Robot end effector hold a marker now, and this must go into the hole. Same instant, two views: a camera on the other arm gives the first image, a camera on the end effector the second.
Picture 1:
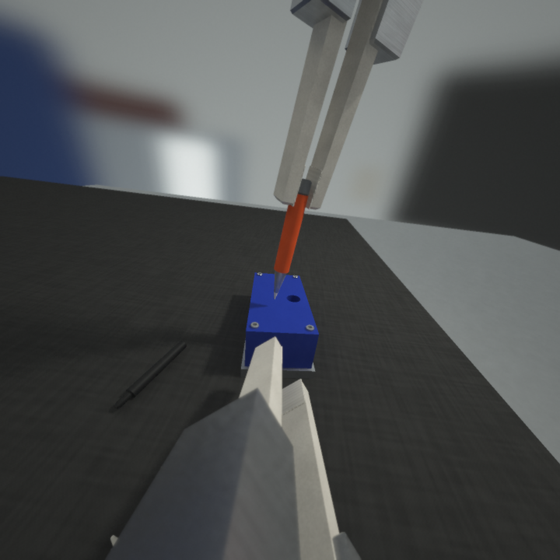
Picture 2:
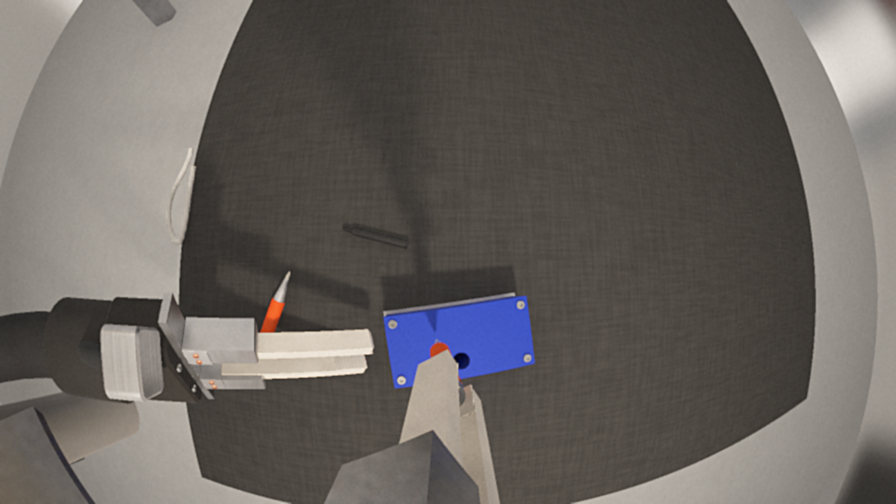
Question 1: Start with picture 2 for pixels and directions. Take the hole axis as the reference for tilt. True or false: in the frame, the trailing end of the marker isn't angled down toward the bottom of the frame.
False
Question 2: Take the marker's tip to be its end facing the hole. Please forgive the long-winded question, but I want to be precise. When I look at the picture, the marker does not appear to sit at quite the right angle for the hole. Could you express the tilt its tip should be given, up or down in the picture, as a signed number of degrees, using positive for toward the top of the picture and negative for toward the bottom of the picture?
-7°
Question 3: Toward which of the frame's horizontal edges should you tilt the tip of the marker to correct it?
Toward the bottom edge
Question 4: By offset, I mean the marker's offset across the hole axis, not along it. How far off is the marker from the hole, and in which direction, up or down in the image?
15.9 mm up
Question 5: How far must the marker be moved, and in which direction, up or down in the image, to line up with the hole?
15.9 mm down
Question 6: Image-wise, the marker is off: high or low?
High
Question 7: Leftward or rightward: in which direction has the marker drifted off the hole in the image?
Leftward
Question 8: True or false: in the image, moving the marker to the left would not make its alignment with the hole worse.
False
